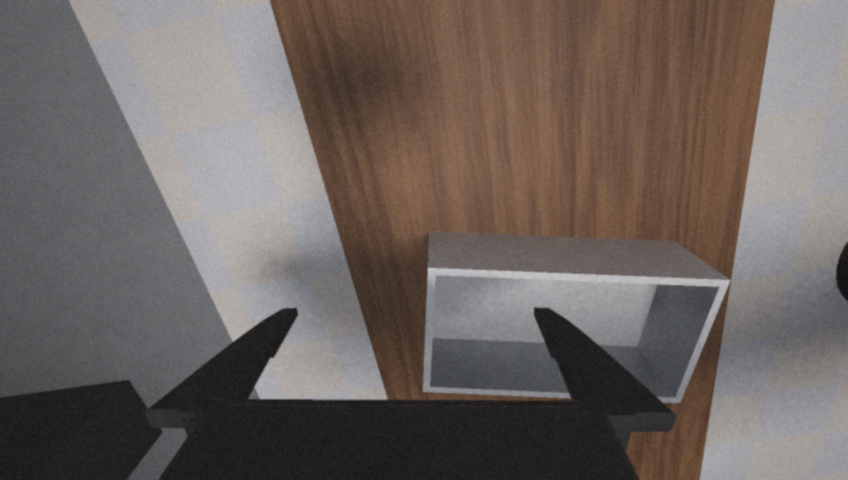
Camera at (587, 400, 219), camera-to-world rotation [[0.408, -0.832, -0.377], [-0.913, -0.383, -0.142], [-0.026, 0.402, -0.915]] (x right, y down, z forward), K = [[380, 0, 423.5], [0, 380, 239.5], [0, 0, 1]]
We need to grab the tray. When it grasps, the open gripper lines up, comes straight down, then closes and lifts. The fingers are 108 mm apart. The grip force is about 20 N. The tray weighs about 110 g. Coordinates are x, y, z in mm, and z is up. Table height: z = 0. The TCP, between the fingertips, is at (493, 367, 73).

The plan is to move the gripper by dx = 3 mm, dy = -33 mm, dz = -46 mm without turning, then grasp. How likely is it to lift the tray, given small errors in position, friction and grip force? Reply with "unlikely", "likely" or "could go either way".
likely

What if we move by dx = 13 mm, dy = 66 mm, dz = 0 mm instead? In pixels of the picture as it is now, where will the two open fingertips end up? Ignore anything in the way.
(157, 231) and (411, 229)

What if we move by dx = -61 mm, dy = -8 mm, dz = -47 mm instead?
(307, 345) and (476, 345)

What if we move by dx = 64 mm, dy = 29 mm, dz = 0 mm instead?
(271, 157) and (553, 153)

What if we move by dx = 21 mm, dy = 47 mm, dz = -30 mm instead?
(238, 211) and (456, 208)
